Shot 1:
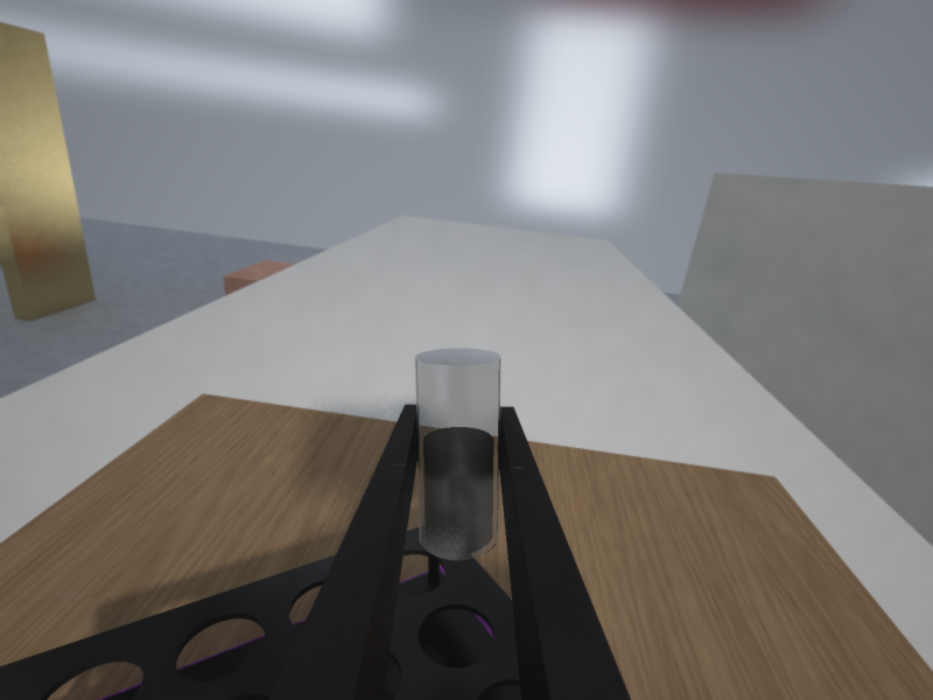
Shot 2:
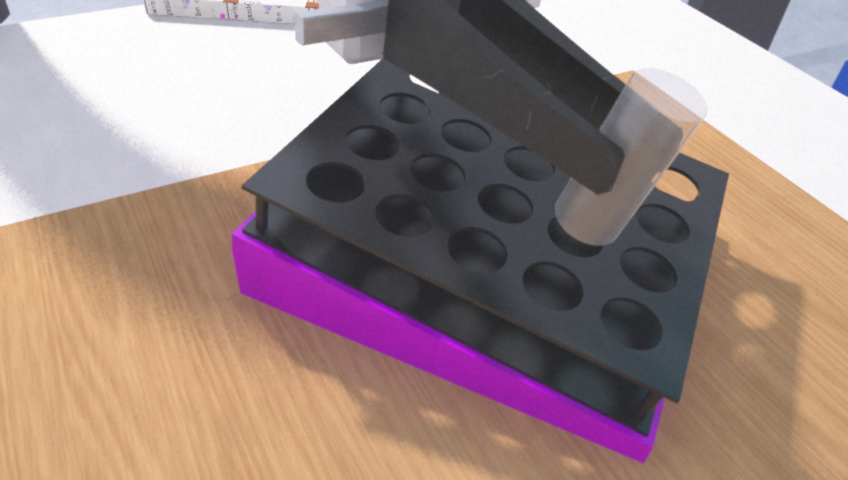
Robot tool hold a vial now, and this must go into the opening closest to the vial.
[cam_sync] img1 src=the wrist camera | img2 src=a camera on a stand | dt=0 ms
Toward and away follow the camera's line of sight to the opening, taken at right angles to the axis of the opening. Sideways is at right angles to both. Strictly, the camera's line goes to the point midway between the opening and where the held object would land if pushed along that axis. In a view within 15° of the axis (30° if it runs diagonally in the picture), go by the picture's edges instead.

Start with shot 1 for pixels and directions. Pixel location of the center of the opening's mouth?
(456, 633)
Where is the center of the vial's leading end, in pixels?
(459, 538)
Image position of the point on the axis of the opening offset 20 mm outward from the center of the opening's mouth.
(458, 579)
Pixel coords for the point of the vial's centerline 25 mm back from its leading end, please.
(458, 457)
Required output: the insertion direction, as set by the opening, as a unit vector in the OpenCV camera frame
[-0.03, 0.96, 0.26]
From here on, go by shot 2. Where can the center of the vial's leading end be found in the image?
(585, 220)
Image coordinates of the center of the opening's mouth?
(553, 285)
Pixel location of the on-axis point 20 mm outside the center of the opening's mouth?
(571, 249)
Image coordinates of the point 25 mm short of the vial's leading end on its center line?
(620, 168)
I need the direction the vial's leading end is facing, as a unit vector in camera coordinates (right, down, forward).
[-0.25, 0.63, 0.74]
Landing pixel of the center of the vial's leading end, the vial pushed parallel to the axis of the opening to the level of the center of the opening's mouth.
(552, 284)
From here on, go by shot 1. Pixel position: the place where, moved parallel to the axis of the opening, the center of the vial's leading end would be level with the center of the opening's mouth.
(456, 634)
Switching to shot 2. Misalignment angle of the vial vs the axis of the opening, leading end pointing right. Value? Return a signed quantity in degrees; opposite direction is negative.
-5
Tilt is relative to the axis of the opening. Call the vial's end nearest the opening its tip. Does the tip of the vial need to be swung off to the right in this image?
Yes.
